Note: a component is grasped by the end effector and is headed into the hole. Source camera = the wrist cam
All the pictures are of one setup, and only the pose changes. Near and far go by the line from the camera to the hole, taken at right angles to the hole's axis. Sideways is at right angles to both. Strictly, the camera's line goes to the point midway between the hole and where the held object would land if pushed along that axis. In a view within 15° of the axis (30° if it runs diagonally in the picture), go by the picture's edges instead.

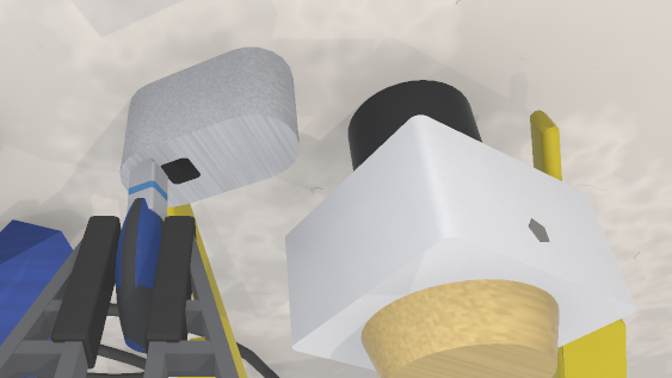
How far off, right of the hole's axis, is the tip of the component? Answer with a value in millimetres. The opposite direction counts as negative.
-6.6

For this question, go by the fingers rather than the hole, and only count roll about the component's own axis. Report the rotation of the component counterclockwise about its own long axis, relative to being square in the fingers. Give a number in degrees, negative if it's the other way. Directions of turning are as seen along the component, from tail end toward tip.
+25

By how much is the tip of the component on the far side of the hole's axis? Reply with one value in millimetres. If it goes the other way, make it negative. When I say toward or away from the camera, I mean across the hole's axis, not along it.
-1.4

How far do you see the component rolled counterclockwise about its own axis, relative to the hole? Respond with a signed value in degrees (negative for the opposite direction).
0

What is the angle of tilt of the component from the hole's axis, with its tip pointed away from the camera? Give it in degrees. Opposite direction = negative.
-1

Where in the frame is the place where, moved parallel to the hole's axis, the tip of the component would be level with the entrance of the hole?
(149, 164)

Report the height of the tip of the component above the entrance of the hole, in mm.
0.2

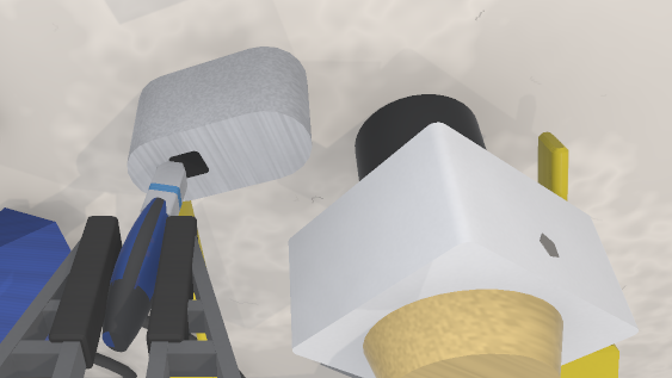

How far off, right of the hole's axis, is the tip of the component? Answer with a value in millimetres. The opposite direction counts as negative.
-2.8

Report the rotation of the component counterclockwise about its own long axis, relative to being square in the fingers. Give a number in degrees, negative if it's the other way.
0

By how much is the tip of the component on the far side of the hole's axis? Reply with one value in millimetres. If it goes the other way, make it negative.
+0.7

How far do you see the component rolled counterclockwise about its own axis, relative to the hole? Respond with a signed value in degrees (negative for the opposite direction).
-21

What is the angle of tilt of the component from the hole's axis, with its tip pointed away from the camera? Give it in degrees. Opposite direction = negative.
-3

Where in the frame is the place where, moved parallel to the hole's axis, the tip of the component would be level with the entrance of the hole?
(175, 165)

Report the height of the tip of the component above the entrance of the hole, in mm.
0.5

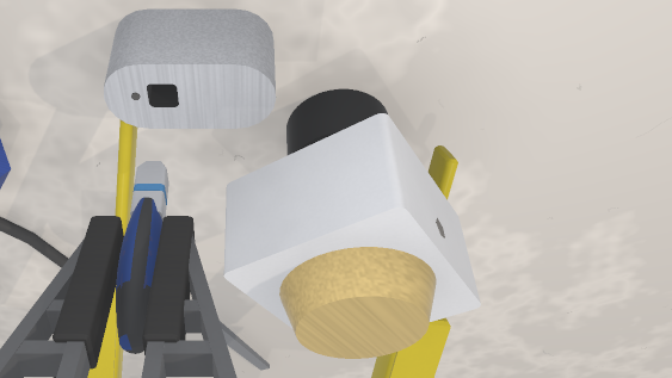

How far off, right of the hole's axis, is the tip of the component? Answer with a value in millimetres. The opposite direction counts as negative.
0.0

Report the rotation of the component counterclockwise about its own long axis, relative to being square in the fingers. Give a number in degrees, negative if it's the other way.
0

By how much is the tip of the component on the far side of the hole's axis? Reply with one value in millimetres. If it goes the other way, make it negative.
0.0

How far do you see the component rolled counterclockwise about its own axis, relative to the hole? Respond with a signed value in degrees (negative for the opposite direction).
0

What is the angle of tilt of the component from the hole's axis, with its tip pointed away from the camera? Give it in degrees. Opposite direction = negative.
0

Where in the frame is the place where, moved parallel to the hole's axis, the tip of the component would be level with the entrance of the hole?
(162, 95)

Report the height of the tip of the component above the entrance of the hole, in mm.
22.2

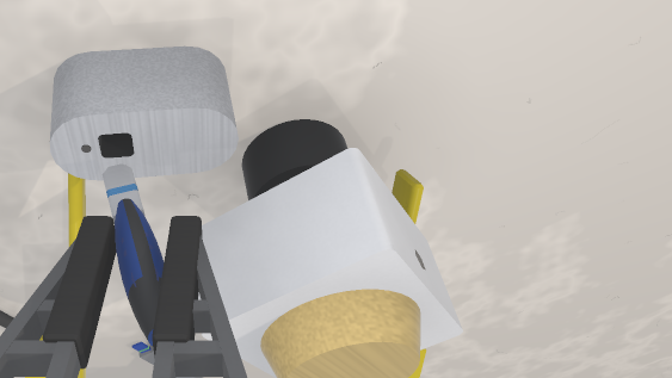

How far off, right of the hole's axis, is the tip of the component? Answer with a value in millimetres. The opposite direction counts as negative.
-0.1

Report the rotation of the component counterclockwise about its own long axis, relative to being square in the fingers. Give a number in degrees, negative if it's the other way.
0

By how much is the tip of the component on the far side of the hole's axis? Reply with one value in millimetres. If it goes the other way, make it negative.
+2.2

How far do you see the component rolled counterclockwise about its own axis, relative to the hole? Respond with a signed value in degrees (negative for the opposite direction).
+2

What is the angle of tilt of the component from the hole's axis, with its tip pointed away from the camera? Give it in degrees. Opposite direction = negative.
+2

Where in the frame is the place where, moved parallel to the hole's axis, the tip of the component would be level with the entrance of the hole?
(116, 153)

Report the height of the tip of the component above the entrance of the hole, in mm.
5.3

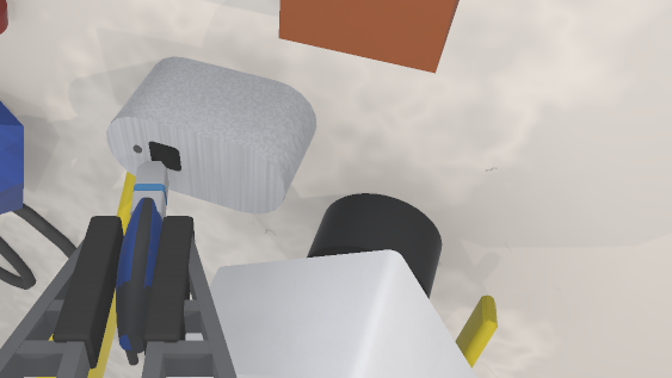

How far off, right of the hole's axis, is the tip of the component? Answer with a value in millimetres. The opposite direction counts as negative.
-0.7

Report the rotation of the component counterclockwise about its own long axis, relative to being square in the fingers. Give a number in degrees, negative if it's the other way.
0

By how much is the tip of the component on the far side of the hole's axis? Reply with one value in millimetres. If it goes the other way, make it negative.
+4.0

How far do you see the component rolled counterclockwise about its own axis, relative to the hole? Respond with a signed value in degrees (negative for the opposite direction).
0

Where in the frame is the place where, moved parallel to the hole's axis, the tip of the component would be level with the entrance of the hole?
(155, 163)

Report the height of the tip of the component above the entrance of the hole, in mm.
0.8

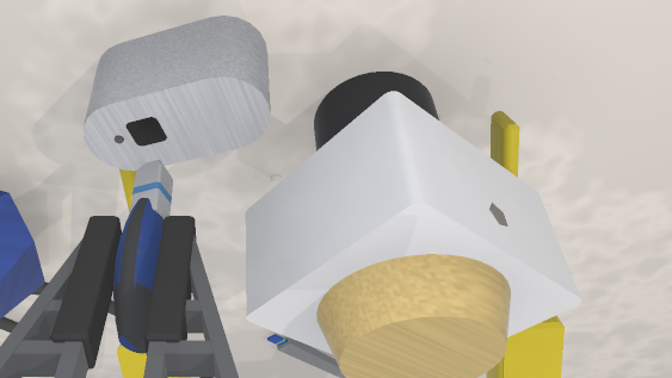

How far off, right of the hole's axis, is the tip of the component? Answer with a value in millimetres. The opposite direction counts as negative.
+2.8

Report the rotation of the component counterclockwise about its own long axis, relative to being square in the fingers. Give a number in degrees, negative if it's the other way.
+21

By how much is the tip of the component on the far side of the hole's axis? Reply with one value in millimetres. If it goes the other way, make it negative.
+5.0

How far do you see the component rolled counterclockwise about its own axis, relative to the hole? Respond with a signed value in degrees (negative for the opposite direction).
+3

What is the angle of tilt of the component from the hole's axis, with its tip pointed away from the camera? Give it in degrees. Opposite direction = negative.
-2

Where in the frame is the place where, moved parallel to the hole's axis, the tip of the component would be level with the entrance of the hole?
(157, 150)

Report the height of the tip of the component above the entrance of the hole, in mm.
4.6
